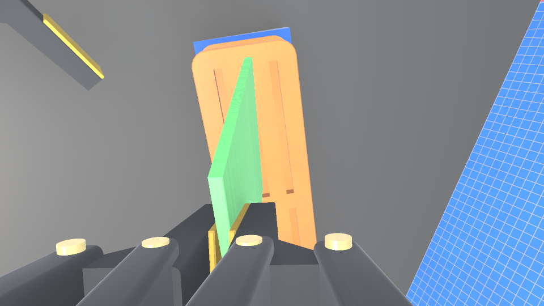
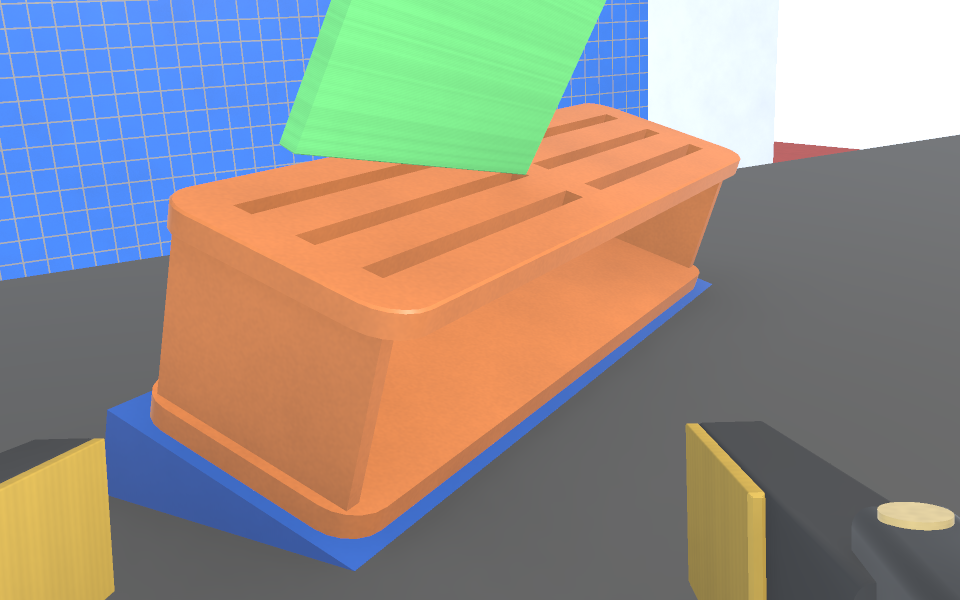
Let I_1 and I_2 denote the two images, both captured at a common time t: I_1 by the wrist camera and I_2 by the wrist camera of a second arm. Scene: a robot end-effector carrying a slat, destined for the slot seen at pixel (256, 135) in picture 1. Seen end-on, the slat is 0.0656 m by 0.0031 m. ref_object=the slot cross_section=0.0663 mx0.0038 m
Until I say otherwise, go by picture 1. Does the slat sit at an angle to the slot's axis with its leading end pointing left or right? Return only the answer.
right
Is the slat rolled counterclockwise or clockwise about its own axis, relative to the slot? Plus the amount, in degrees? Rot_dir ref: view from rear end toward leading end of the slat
4° clockwise
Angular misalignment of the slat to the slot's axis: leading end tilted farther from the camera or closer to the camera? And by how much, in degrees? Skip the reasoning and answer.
10° closer
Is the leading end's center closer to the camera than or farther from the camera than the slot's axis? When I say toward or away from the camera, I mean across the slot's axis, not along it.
closer
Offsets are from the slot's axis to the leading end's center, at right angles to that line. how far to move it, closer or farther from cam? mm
farther, 5.4 mm
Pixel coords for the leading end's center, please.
[254, 129]
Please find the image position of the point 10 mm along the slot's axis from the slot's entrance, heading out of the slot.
[257, 142]
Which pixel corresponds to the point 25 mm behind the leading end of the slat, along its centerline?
[250, 159]
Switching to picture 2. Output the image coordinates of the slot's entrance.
[431, 200]
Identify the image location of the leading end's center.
[424, 162]
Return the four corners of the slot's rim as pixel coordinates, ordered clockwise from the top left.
[294, 235], [513, 169], [529, 175], [315, 245]
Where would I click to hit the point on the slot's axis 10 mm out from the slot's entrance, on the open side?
[443, 145]
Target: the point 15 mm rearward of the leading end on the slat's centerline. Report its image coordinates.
[459, 77]
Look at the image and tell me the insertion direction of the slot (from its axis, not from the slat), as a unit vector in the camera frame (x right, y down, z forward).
[-0.22, 0.88, 0.42]
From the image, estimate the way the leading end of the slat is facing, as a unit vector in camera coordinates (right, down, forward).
[-0.40, 0.86, 0.32]
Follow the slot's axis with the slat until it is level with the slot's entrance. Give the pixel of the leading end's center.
[414, 206]
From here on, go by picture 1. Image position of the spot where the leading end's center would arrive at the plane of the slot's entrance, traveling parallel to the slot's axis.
[254, 124]
